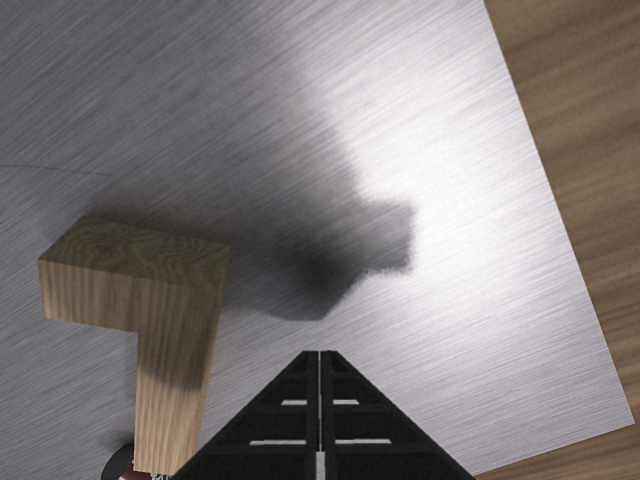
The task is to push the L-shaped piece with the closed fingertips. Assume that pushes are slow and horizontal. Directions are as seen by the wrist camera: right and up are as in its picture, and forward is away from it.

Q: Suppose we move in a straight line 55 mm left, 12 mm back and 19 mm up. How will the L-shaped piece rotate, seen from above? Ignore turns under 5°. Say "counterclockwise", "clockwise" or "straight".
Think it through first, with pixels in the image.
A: The push goes from (319, 358) to (119, 300).
In the image, it goes mostly left.
The center of mass is at (165, 347). Projected to the push's height, it's at (162, 353).
The push's line passes above the center of mass.
Pushing left, above the center of mass, turns it counterclockwise.
Answer: counterclockwise
